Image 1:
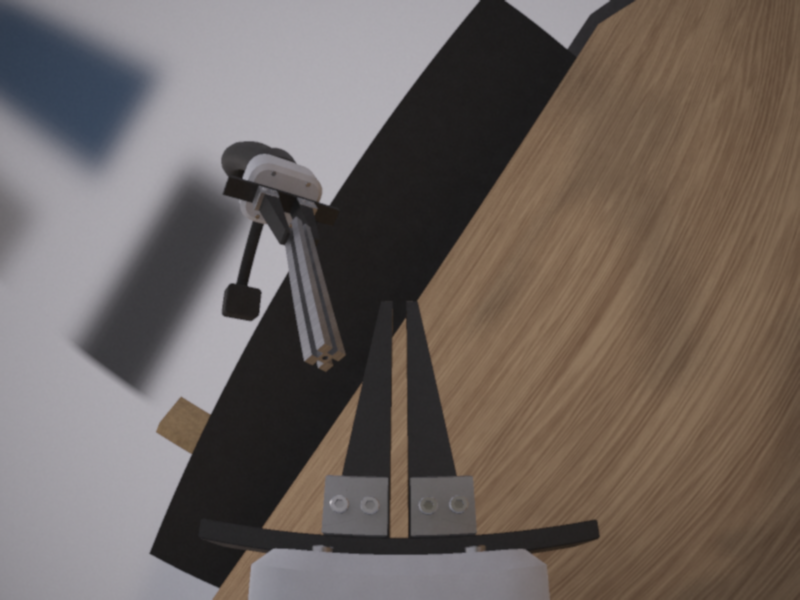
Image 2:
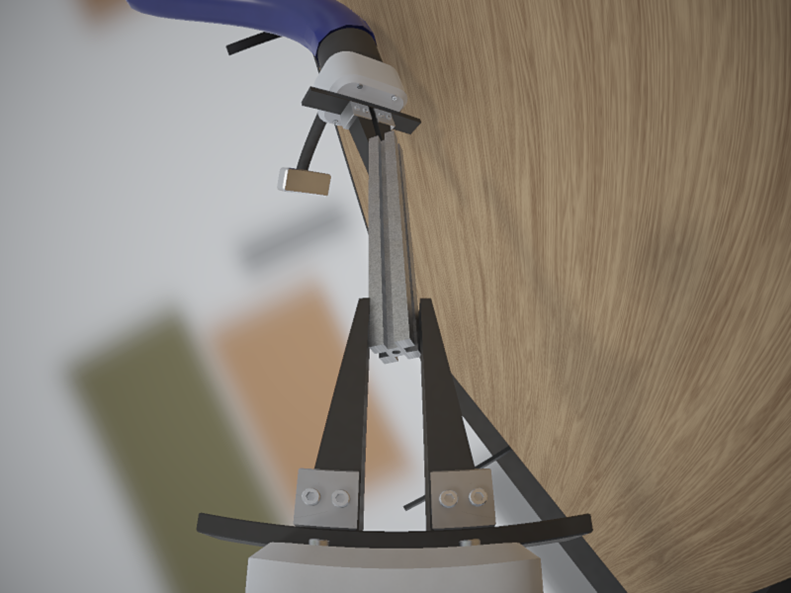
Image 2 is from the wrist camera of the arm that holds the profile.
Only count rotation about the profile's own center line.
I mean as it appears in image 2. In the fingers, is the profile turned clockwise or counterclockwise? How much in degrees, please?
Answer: Counterclockwise, 20 deg

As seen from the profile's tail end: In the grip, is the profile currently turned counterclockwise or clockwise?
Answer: Counterclockwise

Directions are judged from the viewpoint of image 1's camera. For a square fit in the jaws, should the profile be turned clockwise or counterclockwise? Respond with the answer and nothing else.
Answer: Counterclockwise

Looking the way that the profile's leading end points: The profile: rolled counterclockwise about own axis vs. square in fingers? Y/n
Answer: Yes
